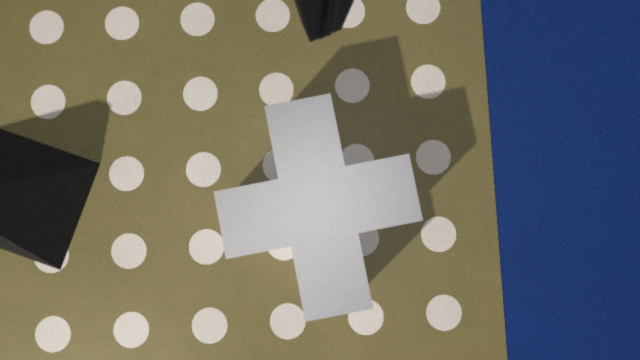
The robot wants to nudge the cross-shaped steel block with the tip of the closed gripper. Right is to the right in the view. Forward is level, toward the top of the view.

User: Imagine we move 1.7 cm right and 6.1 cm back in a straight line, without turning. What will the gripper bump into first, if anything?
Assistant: Nothing
